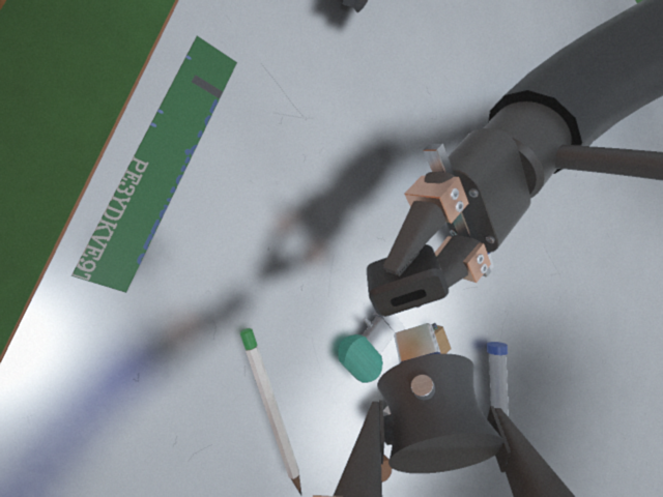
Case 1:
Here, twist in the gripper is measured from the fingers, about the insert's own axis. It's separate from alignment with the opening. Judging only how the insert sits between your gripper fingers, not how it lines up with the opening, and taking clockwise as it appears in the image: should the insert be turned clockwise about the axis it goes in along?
Yes

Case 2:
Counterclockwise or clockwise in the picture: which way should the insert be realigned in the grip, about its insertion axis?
clockwise

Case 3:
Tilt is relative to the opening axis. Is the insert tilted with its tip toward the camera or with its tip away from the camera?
It's tilted 7° with its tip toward the camera.

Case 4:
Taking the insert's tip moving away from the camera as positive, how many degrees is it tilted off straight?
-7°

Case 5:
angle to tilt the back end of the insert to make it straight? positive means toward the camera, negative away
+7°

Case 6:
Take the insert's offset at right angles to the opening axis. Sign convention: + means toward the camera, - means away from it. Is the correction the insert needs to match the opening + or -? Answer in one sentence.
The correction is +.

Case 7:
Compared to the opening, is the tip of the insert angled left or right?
Left.

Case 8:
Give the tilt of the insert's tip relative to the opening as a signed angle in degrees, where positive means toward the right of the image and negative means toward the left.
-2°

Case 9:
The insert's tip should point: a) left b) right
b

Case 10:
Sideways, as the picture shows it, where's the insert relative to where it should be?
Too far left

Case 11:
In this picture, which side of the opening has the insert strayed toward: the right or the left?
It has strayed toward the left.

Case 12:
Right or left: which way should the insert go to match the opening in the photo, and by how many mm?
Right, 1.4 mm
